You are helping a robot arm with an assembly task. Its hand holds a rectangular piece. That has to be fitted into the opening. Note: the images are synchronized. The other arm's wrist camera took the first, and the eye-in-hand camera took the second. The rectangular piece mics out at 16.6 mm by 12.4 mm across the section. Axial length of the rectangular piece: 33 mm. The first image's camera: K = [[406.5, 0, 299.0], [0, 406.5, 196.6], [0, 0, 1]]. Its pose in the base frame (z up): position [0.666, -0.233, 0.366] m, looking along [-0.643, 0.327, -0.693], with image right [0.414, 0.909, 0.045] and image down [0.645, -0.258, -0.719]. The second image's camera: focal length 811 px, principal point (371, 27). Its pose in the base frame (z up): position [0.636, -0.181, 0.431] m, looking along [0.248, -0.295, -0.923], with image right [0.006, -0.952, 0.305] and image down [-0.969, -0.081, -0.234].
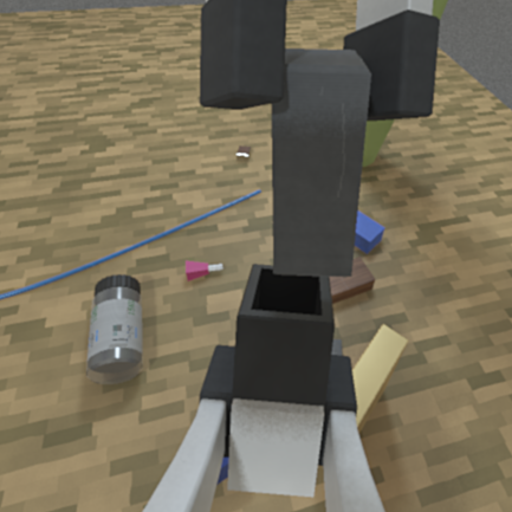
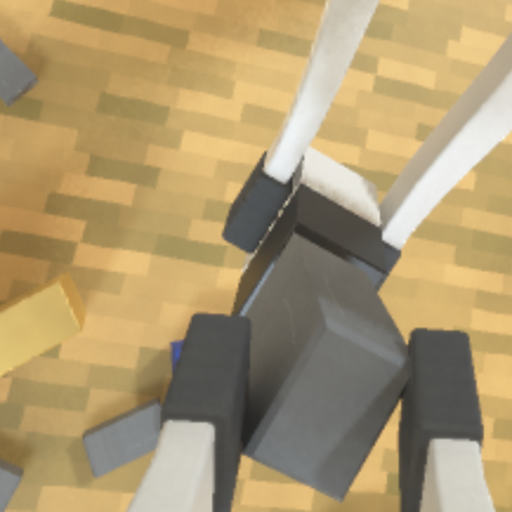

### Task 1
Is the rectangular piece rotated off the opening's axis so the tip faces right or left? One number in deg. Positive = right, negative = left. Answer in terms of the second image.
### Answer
-8
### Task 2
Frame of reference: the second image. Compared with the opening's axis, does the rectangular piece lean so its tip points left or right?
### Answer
Left
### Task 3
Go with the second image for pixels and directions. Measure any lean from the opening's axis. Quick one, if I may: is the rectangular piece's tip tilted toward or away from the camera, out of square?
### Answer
Away
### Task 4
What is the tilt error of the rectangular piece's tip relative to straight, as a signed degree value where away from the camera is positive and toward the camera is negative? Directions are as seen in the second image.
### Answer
+9°
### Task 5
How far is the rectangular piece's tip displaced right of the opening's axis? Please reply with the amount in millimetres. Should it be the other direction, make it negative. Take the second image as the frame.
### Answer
-1.1
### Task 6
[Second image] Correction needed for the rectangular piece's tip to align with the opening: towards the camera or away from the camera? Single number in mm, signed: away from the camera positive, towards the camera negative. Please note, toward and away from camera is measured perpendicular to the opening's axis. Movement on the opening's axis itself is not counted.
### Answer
5.8
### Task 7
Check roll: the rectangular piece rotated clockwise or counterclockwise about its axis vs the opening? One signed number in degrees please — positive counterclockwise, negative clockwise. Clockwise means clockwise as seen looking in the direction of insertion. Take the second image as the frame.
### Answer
0
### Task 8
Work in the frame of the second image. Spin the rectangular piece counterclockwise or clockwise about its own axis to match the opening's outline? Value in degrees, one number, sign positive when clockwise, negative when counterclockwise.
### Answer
0
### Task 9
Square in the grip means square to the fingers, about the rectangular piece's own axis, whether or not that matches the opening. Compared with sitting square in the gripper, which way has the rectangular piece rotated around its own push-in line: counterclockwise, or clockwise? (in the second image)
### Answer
It has rotated clockwise, by 27 degrees.
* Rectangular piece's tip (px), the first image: (312, 249)
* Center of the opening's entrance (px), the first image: (288, 289)
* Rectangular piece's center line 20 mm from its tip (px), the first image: (317, 142)
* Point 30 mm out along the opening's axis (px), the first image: (302, 136)
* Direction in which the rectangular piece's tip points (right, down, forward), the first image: [-0.02, 0.89, 0.45]
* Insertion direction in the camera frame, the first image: [-0.09, 0.96, 0.27]
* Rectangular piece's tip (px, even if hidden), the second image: (300, 300)
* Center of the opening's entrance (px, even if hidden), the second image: (307, 300)
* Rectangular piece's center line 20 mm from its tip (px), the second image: (318, 360)
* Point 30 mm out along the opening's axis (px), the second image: (297, 422)
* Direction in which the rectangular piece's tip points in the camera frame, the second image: [-0.20, -0.03, 0.98]
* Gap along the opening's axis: 10.8 mm
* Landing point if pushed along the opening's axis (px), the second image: (303, 266)
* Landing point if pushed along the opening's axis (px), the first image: (306, 303)
